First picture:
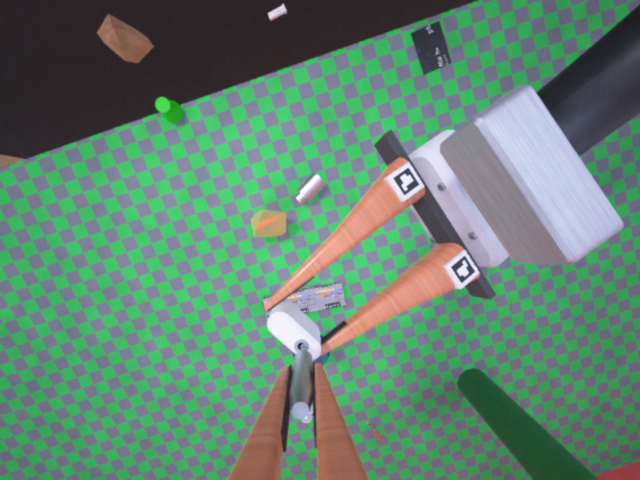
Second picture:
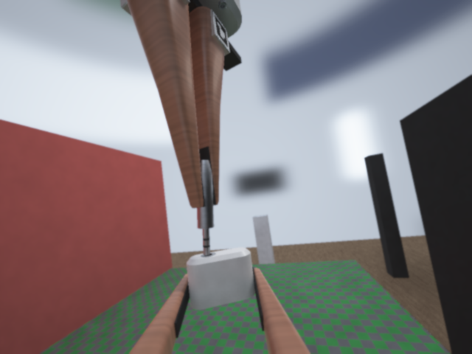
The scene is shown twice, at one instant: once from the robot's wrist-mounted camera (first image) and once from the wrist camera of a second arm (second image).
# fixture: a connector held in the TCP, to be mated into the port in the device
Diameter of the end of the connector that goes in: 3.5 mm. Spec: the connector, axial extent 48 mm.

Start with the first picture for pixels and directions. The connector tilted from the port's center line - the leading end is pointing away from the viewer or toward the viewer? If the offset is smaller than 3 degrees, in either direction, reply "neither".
Away
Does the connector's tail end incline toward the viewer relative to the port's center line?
Yes
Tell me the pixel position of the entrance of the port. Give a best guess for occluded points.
(301, 346)
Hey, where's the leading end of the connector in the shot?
(304, 346)
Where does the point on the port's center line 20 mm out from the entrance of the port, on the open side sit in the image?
(300, 370)
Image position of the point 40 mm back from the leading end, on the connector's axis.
(301, 394)
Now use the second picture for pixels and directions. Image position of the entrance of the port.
(208, 254)
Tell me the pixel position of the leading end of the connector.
(206, 255)
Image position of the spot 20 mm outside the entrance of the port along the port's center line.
(204, 215)
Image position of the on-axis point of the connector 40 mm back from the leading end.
(204, 176)
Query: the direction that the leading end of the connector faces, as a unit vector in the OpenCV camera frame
[0.04, 1.00, -0.03]
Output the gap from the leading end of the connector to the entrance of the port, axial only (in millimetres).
0.3 mm
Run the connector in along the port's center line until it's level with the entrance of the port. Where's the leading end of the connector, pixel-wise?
(206, 255)
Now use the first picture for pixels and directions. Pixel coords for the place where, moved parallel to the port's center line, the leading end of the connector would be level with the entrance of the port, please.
(304, 346)
